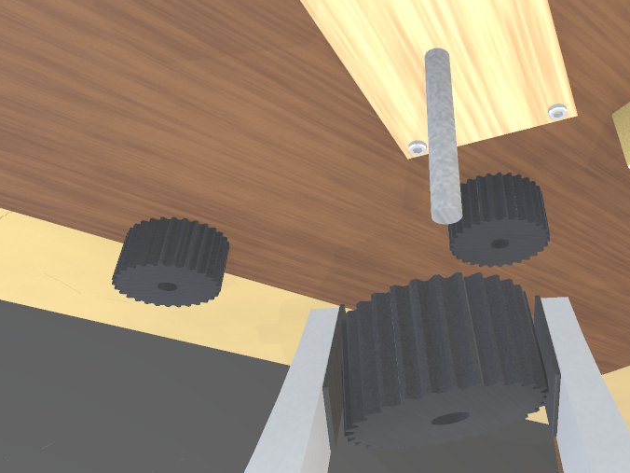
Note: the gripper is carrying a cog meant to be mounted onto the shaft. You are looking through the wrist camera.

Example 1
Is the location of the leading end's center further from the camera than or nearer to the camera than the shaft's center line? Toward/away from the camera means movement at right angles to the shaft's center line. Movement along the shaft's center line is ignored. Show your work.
Leading end at (435, 316), shaft at (447, 216)
Gap along the axis ≈ 19.6 mm
Pushed straight on, it lands at (431, 228)
Its miss has a component of 11.2 px further from the camera
Scale that way ≈ 2.4 px/mm
Offset = 11.2 / 2.4 = 4.7 mm
Answer: further
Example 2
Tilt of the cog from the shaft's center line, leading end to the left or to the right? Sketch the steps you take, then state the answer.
Leading end at (435, 316)
10 mm back along its center line: (443, 368)
If it were straight, that would be at (437, 369)
The difference has a component of 5.6 px to the right
At about 5.42 px/mm, that's 5.6 / 5.42 = 1.0 mm
Its tail end leans asin(1.0 / 10) = 6° that way, so its leading end points to the left
Answer: left
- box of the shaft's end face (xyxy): [431, 207, 462, 224]
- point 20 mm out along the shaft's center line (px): (452, 307)
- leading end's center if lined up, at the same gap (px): (452, 305)
